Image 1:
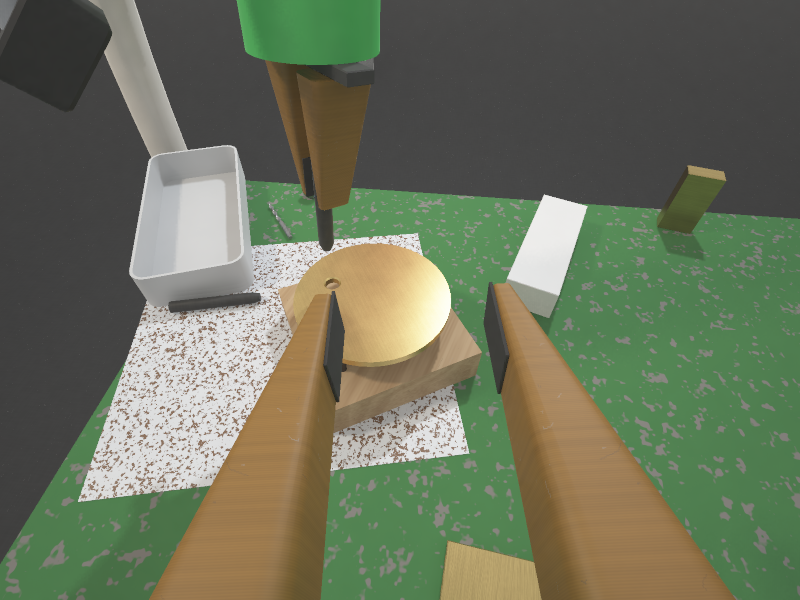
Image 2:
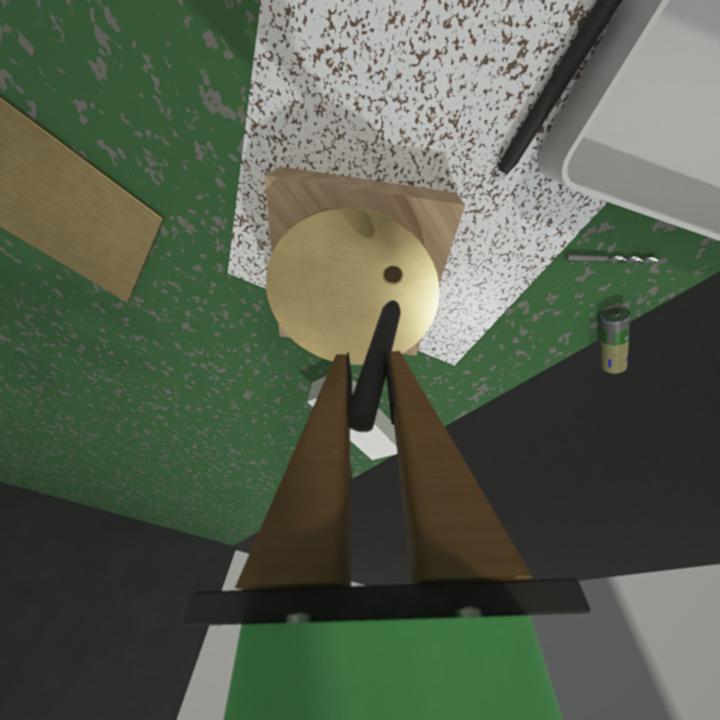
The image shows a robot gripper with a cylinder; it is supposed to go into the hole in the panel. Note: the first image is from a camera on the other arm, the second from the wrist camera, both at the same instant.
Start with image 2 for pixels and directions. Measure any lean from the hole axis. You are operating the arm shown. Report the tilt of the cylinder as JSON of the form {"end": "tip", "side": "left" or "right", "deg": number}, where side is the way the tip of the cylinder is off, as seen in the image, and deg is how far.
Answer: {"end": "tip", "side": "right", "deg": 9}
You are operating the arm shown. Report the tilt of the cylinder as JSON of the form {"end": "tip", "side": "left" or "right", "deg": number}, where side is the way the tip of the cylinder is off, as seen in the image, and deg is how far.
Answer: {"end": "tip", "side": "right", "deg": 9}
